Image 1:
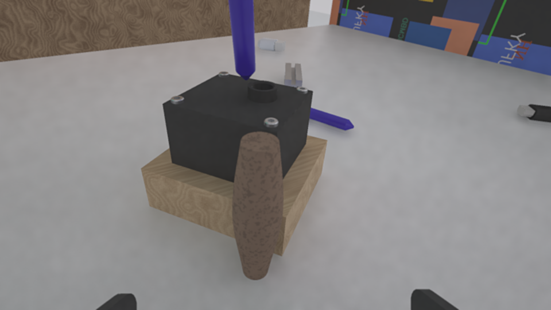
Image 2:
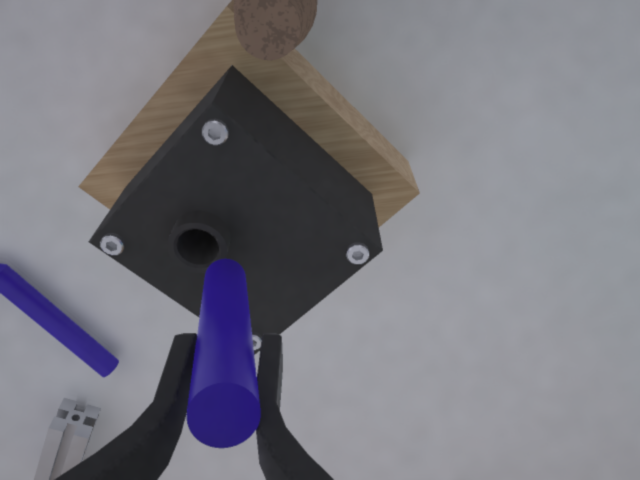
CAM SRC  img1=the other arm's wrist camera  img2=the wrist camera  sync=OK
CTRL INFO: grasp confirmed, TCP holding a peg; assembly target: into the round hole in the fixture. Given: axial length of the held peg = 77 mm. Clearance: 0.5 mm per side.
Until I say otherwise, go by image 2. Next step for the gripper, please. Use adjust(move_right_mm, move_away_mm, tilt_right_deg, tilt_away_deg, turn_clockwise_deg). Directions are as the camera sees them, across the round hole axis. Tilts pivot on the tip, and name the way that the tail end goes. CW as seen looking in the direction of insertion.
adjust(-9.3, -3.4, -3, 20, 0)

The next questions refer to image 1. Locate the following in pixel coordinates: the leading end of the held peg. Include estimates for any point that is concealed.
[246, 79]

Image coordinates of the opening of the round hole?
[262, 85]

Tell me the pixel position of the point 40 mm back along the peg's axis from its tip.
[241, 8]

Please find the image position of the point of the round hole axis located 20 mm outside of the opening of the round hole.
[264, 48]

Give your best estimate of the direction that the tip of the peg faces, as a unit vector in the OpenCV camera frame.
[-0.02, 0.59, 0.80]

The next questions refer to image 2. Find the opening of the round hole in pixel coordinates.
[197, 248]

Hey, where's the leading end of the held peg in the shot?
[225, 271]

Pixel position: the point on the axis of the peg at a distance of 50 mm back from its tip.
[224, 343]

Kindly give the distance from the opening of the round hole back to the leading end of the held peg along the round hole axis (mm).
2.2 mm

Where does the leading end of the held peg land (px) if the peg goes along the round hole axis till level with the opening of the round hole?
[226, 266]

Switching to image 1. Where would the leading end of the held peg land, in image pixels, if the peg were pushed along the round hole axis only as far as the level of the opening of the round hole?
[246, 82]

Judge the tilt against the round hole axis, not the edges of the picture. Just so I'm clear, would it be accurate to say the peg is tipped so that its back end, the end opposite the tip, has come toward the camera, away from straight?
Yes

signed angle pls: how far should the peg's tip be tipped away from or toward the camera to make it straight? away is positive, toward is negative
-20°
